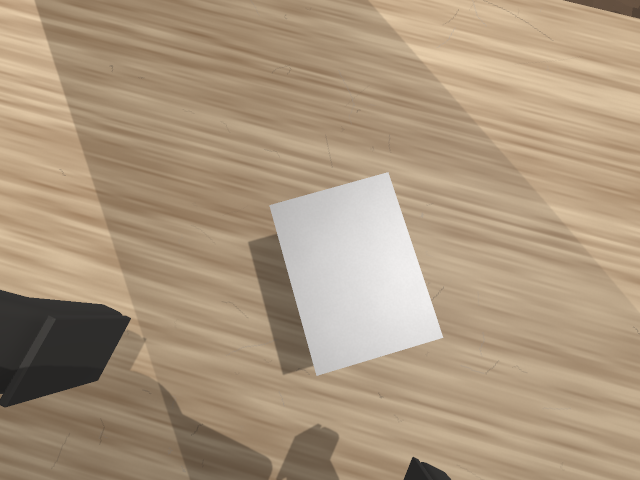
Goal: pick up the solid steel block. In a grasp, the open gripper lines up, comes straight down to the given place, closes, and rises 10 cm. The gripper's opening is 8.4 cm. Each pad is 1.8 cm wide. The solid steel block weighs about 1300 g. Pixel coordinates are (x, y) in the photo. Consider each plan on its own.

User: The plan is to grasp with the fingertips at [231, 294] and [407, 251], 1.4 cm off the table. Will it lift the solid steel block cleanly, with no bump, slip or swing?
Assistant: Yes.

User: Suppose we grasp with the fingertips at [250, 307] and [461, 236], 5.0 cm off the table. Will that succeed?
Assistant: Yes

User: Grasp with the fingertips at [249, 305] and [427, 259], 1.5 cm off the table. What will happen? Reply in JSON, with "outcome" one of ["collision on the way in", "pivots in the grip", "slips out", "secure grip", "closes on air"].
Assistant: {"outcome": "secure grip"}

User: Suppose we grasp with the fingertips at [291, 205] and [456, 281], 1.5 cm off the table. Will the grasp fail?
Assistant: Yes

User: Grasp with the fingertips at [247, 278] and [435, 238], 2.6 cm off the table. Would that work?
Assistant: Yes

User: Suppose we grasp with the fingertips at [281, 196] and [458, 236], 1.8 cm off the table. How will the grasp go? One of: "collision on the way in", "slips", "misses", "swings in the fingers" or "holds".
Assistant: slips

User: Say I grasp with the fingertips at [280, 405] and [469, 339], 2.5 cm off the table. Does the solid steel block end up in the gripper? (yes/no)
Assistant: no

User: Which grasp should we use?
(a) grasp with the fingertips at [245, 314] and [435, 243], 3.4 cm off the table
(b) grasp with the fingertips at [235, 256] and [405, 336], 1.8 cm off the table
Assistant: (a)

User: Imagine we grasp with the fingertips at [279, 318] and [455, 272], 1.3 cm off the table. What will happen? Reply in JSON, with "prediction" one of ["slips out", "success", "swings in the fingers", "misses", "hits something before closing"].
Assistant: {"prediction": "success"}
